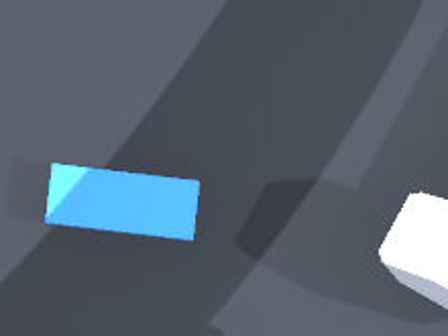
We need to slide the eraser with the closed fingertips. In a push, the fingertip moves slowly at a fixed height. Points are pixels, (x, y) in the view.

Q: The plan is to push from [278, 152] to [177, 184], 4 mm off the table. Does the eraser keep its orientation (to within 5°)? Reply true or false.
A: true
